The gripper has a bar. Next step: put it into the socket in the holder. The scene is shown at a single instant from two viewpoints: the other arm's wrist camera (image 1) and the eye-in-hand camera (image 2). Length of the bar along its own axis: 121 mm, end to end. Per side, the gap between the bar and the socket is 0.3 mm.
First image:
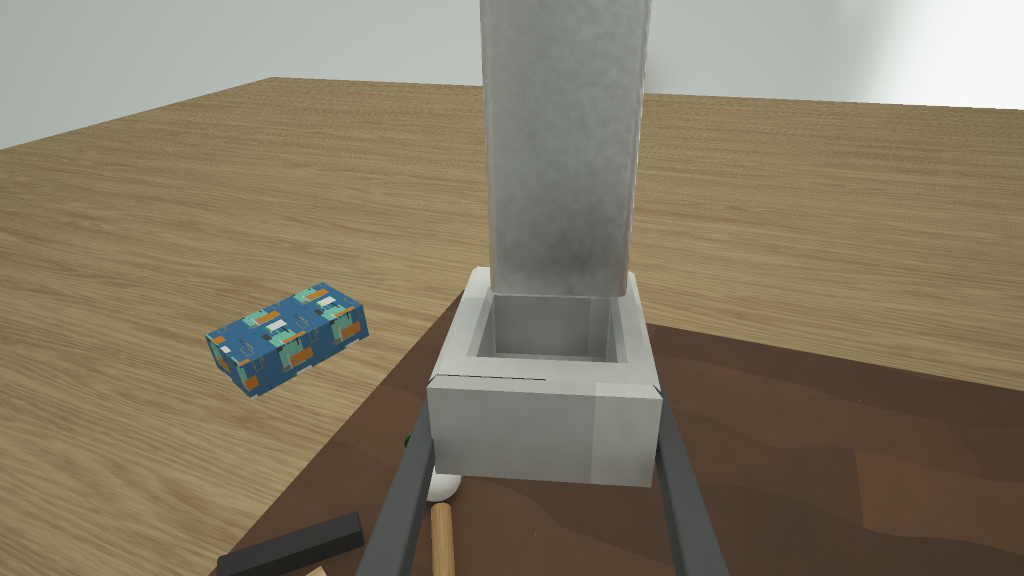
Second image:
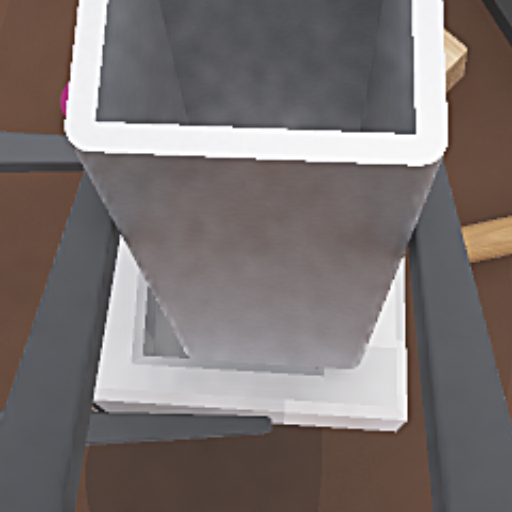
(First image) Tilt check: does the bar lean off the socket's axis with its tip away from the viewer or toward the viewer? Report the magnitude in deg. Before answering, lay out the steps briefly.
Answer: If it were straight, the bar would be seen about 66° from end-on
It's seen about 65° from end-on
Its tail end leans 66 - 65 = 1° toward the viewer, so its tip points away from the viewer
So: Away, 1°
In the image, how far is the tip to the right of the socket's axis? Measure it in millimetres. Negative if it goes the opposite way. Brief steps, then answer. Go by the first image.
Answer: Tip at (559, 266), socket at (549, 319)
Gap along the axis ≈ 10.4 mm
Pushed straight in, it lands at (558, 304)
Its miss has a component of 8.7 px to the right
Scale that way ≈ 4.1 px/mm
Offset = 8.7 / 4.1 = 2.1 mm
So: 2.1
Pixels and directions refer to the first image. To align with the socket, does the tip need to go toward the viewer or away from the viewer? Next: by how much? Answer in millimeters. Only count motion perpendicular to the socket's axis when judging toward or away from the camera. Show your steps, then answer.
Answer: Tip at (559, 266), socket at (549, 319)
Gap along the axis ≈ 10.4 mm
Pushed straight in, it lands at (558, 304)
Its miss has a component of 15.6 px away from the viewer
Scale that way ≈ 1.98 px/mm
Offset = 15.6 / 1.98 = 7.9 mm
So: Toward, 7.9 mm
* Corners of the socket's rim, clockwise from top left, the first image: (493, 289), (610, 292), (618, 358), (475, 352)
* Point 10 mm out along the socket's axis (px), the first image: (549, 282)
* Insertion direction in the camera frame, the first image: [0.02, 0.89, 0.45]
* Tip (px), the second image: (274, 272)
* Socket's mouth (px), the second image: (231, 270)
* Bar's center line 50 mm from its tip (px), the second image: (270, 199)
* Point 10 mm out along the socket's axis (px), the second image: (229, 259)
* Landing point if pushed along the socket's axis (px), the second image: (274, 284)
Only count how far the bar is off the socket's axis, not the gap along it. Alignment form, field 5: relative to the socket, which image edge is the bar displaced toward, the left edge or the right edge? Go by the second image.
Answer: Right edge
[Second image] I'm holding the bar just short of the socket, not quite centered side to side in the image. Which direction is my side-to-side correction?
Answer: Leftward.
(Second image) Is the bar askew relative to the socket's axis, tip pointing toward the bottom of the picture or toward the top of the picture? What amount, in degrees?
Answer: 0°
